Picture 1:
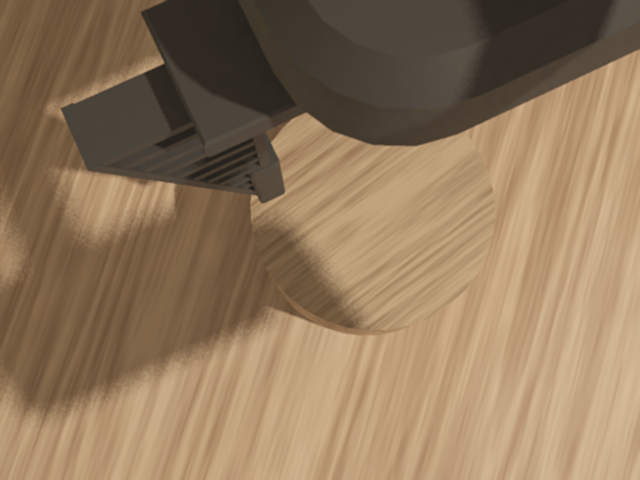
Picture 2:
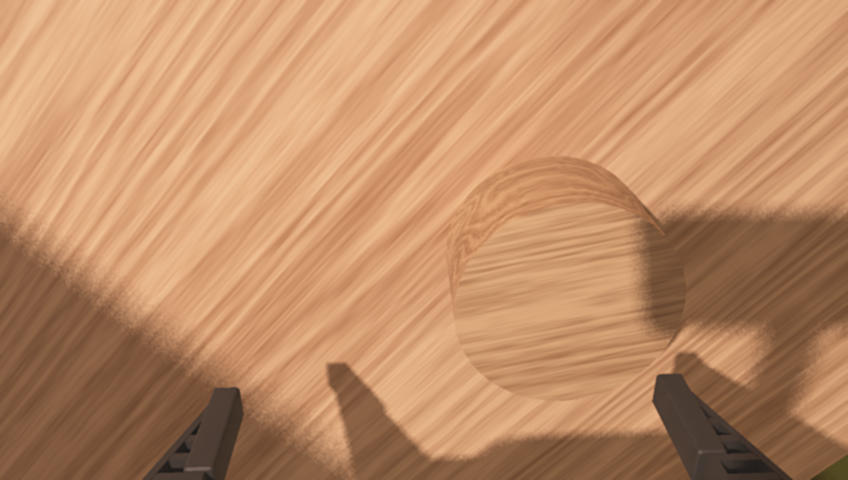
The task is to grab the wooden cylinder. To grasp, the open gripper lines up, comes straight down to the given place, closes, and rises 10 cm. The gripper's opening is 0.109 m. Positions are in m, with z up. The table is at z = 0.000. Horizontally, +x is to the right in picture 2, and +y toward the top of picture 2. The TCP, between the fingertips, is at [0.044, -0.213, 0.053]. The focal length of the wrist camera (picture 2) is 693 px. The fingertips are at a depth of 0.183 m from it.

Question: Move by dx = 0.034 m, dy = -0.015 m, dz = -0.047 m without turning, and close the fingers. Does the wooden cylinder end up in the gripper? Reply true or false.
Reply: false

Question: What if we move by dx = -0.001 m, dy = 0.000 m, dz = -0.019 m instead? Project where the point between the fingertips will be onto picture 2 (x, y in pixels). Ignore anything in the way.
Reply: [442, 351]

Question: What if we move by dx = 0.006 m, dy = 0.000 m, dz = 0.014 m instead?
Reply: [475, 429]
